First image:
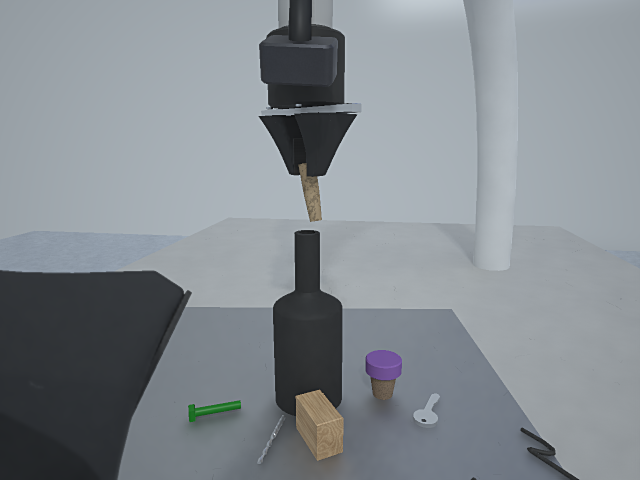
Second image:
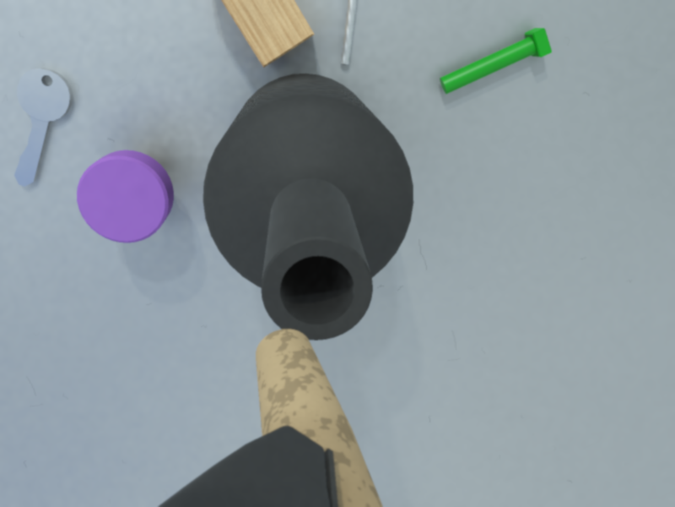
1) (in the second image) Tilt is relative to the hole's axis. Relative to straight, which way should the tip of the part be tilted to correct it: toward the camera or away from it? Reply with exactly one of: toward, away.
away

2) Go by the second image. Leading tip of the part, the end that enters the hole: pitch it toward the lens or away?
Away

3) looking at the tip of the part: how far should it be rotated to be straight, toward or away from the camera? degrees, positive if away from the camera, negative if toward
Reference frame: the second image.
+7°

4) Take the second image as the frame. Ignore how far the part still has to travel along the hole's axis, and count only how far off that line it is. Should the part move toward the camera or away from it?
toward

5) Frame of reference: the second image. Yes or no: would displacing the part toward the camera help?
Yes

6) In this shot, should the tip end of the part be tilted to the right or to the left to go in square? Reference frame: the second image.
It should be tilted to the right.

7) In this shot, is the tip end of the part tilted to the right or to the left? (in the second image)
It's tilted to the left.

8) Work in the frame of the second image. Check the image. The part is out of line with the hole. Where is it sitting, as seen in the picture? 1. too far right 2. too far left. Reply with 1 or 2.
2
